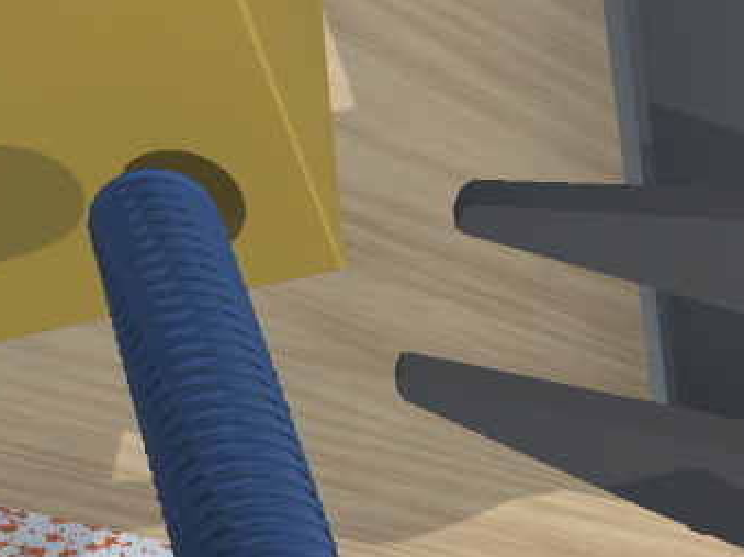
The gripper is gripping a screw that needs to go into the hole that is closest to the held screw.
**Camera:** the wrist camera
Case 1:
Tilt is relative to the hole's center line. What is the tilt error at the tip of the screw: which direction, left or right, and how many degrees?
Left, 11°
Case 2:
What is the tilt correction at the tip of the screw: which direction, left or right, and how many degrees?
Right, 11°
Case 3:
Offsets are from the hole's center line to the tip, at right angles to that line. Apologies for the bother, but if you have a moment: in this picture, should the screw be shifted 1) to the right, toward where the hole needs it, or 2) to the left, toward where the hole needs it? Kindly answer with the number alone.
1
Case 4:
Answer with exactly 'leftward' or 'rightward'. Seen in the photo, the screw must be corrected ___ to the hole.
rightward
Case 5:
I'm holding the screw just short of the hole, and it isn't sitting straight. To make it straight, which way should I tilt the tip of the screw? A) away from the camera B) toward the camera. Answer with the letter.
B
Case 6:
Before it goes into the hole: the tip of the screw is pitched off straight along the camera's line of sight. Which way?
Away from the lens
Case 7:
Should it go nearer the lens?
No
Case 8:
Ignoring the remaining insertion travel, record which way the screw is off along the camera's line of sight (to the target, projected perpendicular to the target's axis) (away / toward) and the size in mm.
Toward, 7 mm
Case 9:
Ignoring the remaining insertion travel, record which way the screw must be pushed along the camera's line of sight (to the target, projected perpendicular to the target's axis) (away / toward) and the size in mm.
Away, 7 mm
